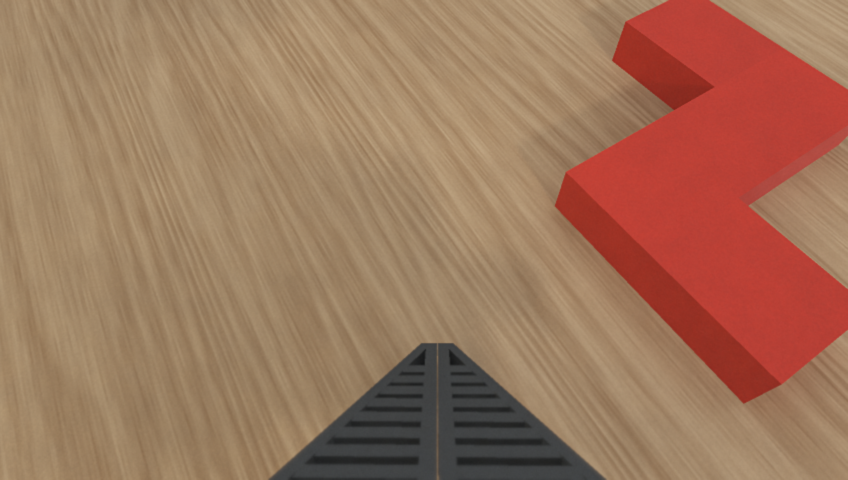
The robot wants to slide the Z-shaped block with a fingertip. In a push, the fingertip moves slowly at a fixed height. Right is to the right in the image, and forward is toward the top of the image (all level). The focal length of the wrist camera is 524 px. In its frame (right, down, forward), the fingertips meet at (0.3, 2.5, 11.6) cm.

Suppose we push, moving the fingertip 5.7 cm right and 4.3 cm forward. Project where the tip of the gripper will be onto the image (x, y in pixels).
(651, 195)

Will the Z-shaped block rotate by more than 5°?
No

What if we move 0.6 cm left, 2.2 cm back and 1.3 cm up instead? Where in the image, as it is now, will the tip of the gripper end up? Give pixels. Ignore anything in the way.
(408, 450)
